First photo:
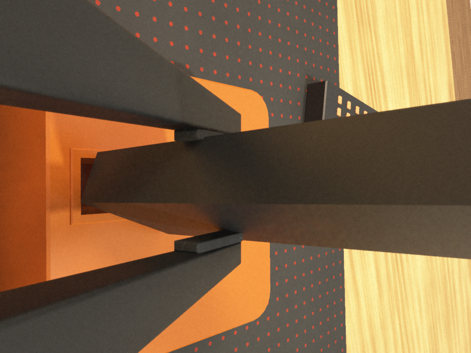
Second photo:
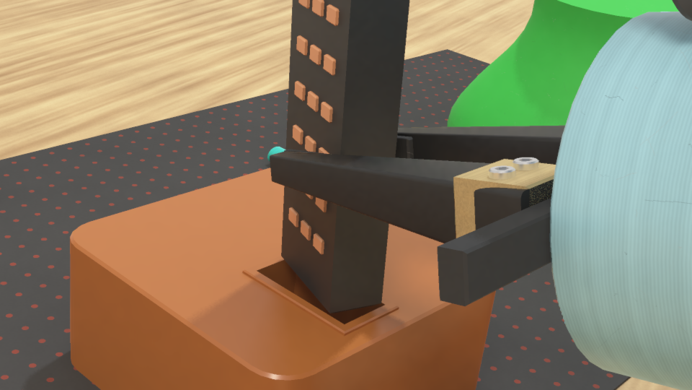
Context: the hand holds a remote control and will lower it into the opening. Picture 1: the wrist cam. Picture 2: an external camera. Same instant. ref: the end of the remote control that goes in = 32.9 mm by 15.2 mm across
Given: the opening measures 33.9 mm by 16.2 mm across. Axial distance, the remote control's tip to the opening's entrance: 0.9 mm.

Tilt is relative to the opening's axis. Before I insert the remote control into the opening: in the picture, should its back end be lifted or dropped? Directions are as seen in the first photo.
Dropped

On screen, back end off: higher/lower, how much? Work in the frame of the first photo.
Higher, 1.5°

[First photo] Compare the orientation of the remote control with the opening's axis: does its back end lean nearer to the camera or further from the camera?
further

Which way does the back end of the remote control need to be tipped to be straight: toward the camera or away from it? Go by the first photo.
The back end needs to be tipped toward the camera.

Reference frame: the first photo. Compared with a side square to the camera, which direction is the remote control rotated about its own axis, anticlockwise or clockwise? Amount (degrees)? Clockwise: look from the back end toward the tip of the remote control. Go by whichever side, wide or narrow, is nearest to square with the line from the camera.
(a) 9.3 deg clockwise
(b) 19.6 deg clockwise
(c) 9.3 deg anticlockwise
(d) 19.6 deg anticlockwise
b

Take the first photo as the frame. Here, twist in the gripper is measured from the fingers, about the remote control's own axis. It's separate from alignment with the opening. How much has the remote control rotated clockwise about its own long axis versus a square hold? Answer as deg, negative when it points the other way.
21.1

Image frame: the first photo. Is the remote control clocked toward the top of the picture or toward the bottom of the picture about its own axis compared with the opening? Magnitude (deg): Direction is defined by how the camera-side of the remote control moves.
up, 21.0 deg

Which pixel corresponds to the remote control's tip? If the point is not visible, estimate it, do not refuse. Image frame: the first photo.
[133, 196]

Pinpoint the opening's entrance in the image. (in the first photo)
[132, 185]

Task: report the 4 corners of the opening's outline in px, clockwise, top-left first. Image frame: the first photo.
[80, 157], [175, 160], [176, 208], [80, 214]

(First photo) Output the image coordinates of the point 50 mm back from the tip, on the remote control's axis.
[260, 194]

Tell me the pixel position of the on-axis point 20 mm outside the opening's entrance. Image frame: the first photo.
[172, 185]

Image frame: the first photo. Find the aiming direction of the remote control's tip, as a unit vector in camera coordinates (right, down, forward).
[-0.75, 0.04, 0.66]

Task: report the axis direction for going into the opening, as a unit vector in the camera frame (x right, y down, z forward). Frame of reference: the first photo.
[-0.72, 0.01, 0.69]

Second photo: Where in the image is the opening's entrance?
[319, 287]

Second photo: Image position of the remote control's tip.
[329, 281]

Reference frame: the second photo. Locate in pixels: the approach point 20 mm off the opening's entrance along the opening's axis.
[327, 222]

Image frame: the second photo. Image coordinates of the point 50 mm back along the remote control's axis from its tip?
[340, 109]

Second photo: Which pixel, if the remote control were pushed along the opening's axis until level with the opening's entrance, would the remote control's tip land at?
[329, 284]

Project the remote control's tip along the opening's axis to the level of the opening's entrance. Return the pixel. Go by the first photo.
[132, 196]

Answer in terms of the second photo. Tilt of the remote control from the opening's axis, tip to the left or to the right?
right

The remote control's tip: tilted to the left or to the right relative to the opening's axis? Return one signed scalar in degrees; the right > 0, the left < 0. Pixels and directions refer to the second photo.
2.7

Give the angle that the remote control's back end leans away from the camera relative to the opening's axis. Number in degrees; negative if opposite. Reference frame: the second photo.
0.5

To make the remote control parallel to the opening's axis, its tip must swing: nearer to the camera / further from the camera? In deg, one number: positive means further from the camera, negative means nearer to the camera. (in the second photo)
0.5
